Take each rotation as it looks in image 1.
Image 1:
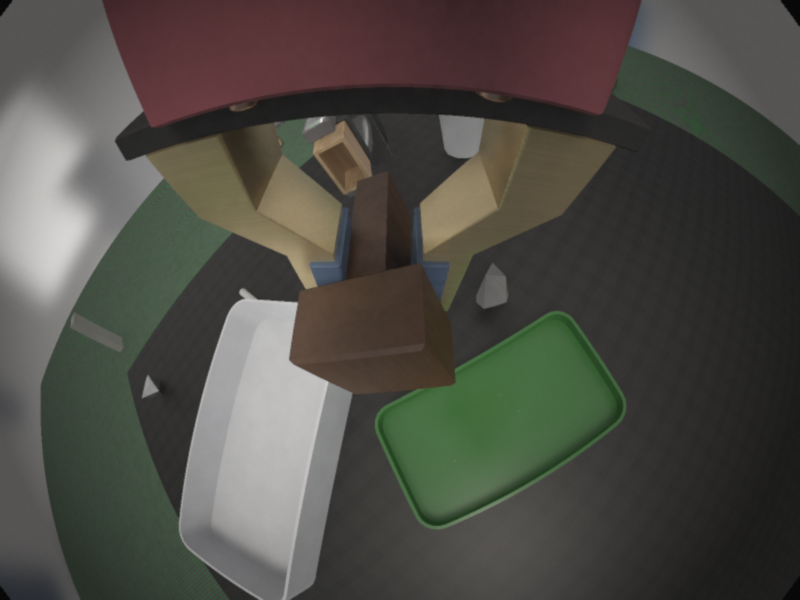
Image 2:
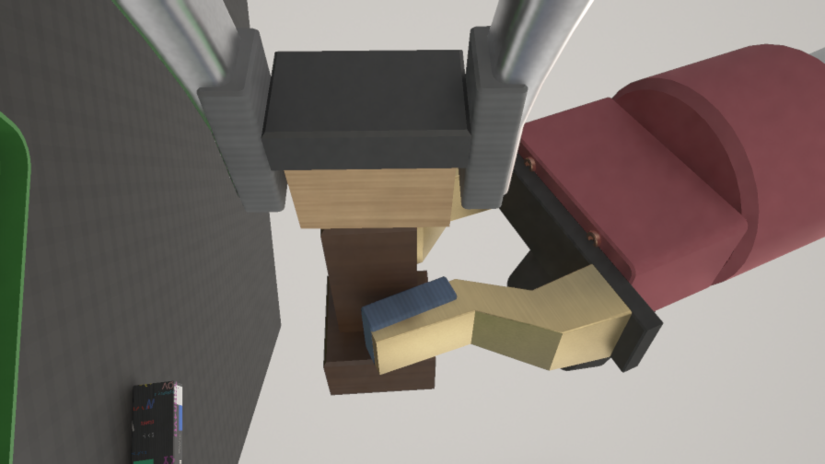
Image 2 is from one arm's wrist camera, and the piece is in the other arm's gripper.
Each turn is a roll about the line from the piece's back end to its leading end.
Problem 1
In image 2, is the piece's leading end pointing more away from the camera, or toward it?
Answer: toward

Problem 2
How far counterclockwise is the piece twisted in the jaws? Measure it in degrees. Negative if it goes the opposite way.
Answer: 21

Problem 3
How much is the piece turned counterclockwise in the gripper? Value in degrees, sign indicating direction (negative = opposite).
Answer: 21
